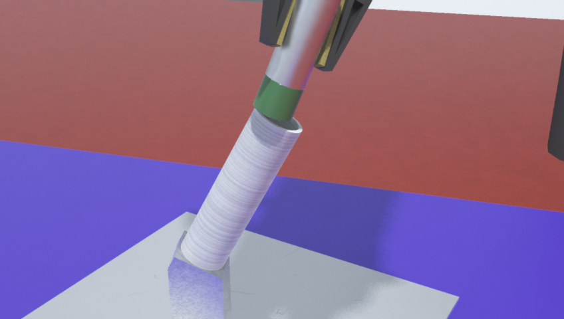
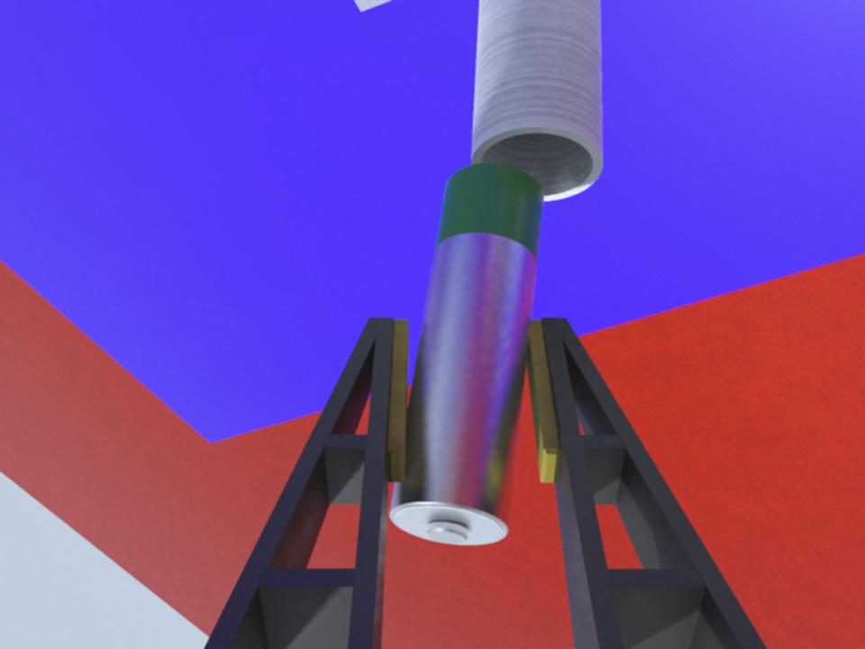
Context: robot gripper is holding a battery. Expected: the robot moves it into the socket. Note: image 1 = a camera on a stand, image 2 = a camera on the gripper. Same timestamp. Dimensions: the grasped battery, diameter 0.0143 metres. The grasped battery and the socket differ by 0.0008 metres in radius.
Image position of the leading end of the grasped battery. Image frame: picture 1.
x=272, y=112

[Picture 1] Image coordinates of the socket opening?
x=279, y=117

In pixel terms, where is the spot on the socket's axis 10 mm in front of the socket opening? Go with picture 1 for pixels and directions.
x=292, y=93

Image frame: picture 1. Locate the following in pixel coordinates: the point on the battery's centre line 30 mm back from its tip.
x=305, y=31

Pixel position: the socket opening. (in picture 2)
x=536, y=166

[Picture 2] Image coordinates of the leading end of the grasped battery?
x=494, y=193

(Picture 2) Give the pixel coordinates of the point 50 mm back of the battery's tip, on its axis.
x=448, y=527

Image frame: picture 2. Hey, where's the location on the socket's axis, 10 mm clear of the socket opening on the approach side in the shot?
x=535, y=227

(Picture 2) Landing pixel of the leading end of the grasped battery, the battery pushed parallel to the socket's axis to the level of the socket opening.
x=495, y=178

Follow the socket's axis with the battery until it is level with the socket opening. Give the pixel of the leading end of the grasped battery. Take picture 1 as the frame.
x=268, y=118

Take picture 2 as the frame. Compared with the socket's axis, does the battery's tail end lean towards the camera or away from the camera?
Towards

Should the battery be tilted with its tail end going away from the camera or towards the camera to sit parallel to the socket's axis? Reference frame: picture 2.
Away

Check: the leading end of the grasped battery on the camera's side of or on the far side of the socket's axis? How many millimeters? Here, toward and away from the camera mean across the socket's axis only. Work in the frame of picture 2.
Far side, 3 mm

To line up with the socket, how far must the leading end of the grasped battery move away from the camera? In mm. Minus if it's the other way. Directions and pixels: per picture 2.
-3

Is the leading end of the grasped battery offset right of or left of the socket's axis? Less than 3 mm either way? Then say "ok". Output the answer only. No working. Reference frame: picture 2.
Left

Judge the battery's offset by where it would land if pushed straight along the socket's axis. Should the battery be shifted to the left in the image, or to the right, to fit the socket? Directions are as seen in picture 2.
It should be shifted to the right.

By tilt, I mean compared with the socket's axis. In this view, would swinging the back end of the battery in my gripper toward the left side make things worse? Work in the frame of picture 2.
Yes

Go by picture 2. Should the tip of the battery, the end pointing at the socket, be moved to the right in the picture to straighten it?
No

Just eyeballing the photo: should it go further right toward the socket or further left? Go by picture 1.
It should go further right.

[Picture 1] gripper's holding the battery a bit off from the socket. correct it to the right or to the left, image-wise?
to the right

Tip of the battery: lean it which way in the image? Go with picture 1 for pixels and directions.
Left
